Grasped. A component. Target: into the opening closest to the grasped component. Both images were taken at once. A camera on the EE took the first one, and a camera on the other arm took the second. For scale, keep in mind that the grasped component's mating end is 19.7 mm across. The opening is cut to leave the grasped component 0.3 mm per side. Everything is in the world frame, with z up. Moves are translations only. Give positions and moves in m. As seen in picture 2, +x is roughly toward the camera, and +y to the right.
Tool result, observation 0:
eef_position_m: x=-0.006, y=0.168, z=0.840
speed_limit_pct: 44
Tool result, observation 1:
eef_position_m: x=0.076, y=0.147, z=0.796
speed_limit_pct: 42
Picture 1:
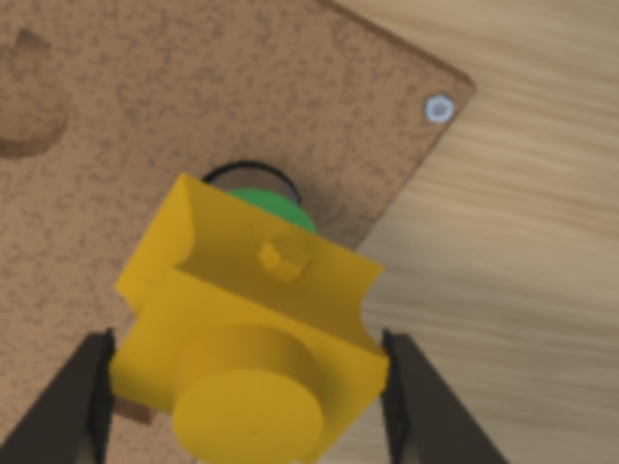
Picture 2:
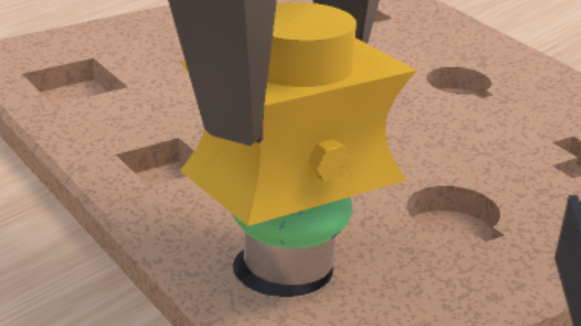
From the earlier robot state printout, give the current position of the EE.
x=0.076, y=0.147, z=0.796

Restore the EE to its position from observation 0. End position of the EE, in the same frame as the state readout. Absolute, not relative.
x=-0.006, y=0.168, z=0.840

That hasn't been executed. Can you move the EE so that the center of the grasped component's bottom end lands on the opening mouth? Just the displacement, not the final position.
x=-0.001, y=-0.001, z=-0.002
